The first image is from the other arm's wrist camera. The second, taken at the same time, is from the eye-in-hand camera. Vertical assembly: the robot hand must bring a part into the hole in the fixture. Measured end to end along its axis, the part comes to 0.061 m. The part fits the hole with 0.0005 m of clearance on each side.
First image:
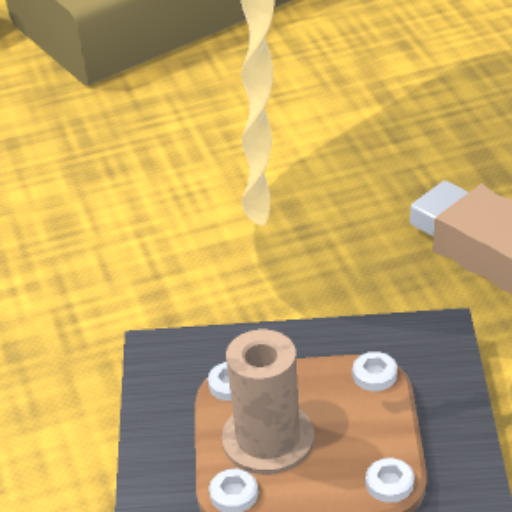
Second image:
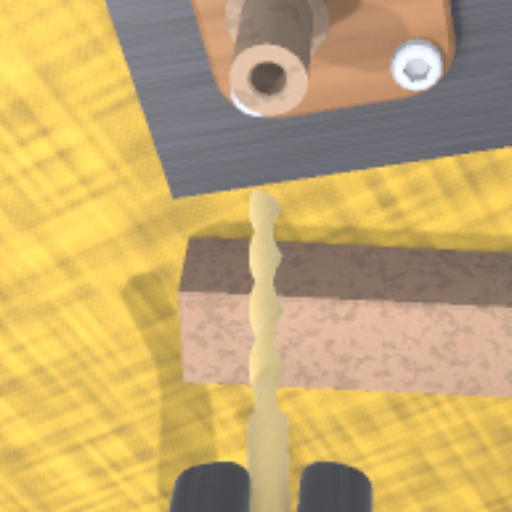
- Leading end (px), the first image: [255, 217]
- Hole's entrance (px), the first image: [260, 353]
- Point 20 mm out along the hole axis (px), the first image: [250, 235]
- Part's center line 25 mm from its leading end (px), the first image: [257, 24]
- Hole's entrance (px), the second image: [268, 80]
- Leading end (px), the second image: [264, 198]
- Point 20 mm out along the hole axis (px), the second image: [256, 170]
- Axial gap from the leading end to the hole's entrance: 24 mm
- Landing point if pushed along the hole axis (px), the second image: [278, 89]
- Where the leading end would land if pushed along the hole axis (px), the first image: [267, 360]
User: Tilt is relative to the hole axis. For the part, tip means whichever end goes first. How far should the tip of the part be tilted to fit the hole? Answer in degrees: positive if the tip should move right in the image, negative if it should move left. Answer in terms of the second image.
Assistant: +4°
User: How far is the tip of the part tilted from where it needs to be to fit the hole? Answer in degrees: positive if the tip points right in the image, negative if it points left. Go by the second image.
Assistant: -4°
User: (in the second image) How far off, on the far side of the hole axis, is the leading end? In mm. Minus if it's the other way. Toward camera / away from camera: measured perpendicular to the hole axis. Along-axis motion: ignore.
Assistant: 1
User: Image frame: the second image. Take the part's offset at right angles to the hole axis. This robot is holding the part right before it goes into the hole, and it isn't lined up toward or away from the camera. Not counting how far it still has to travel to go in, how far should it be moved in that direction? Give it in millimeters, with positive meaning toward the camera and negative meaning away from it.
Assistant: +1 mm
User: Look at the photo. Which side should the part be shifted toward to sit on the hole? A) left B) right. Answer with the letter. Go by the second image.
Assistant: A
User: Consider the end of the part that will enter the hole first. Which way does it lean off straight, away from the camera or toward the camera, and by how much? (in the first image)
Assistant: Away from the camera, 2°
